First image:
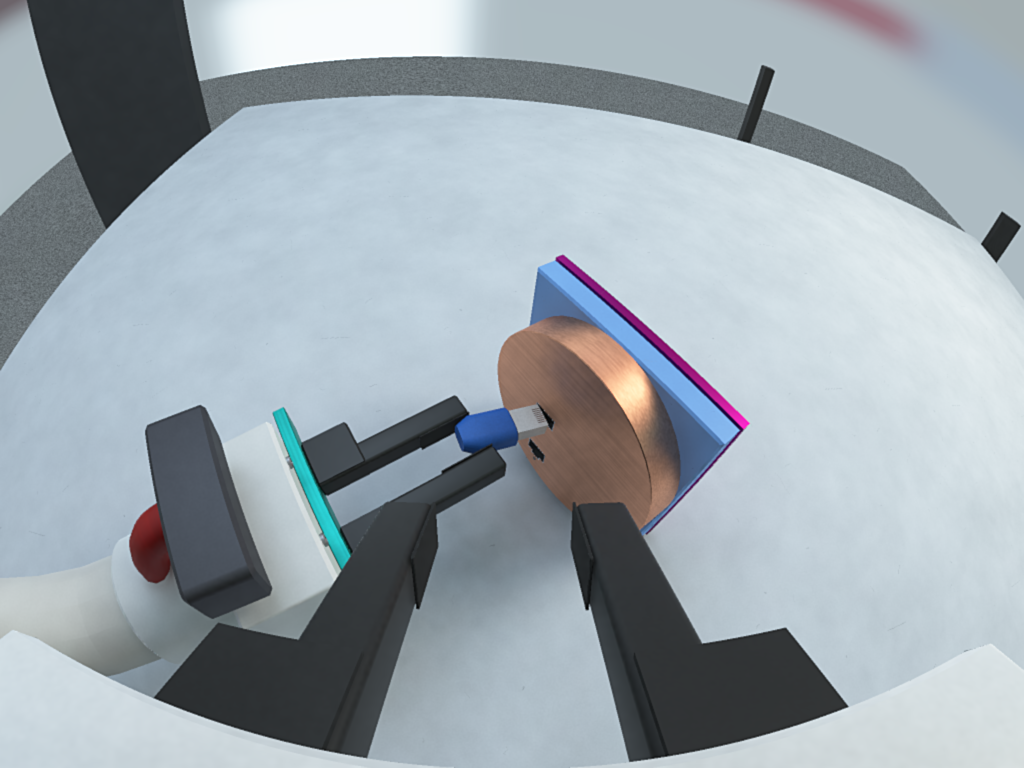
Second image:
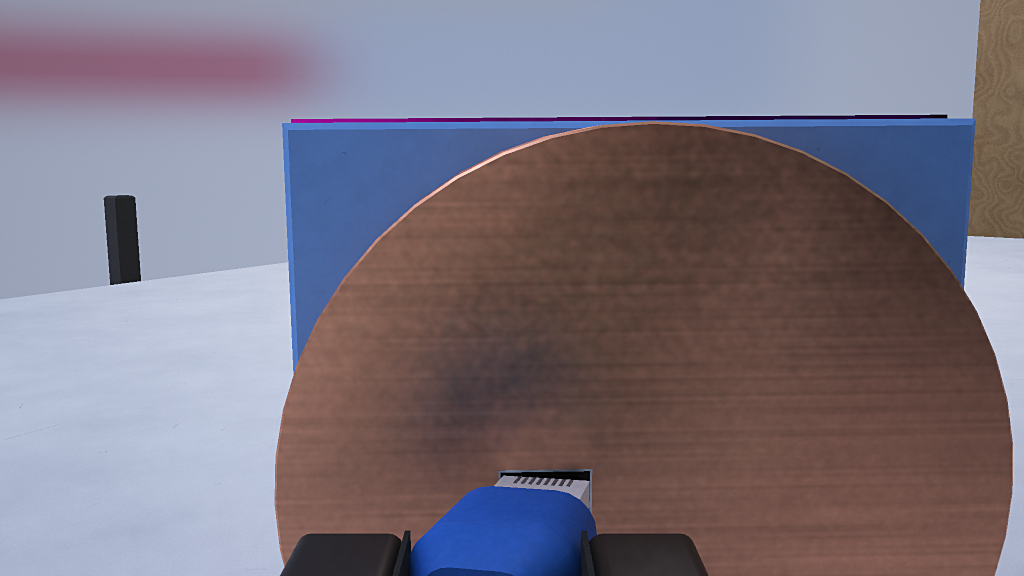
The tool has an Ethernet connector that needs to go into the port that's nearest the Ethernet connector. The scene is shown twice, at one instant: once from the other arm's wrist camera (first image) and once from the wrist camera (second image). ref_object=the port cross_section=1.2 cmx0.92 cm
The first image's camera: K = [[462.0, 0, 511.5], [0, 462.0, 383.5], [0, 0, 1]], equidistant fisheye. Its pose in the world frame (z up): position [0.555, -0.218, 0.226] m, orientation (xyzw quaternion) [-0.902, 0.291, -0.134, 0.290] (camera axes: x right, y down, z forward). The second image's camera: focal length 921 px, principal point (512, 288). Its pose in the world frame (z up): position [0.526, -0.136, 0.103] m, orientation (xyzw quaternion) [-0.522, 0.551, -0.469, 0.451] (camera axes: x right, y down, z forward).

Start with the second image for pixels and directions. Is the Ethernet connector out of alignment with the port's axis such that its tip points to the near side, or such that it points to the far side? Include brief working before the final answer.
Tip at (546, 502)
20 mm back along its center line: (515, 548)
If it were straight, that would be at (557, 570)
The difference has a component of 26.2 px to the near side
At about 8.42 px/mm, that's 26.2 / 8.42 = 3.1 mm
Its back end leans asin(3.1 / 20) = 9° that way, so its tip points to the far side
Answer: Far side
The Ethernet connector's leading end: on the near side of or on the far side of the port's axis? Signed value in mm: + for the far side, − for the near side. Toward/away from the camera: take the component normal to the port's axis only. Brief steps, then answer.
The second image: tip at (546, 502), port at (545, 496)
The first image: tip at (541, 418), port at (544, 416)
Let g be the gap along the axis, d the offset away from the second image's camera, and s the offset to the right in the second image
s ≈ 0.0 mm
In the second image it looks 0.8 mm out along the axis: 0.37 g + 0.93 d = 0.8
In the first image it looks 1.7 mm out along the axis: 0.9 g + 0.36 d - 0.23 s = 1.7
Solving: g = 1.8 mm, d = 0.1 mm
Answer: 0.1
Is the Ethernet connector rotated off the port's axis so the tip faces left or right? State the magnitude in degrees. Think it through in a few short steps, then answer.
Tip at (546, 502)
20 mm back along its center line: (515, 548)
If it were straight, that would be at (557, 570)
The difference has a component of 37.9 px left
At about 8.94 px/mm, that's 37.9 / 8.94 = 4.2 mm
Its back end leans asin(4.2 / 20) = 12° that way, so its tip points right
Answer: Right, 12°
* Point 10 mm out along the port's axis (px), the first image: (526, 427)
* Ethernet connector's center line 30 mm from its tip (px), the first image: (477, 434)
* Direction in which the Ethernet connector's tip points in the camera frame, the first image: [0.91, -0.19, 0.38]
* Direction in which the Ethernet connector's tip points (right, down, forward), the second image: [0.21, -0.03, 0.98]
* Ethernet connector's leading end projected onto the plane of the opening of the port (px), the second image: (545, 497)
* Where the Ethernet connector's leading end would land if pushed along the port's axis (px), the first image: (544, 416)
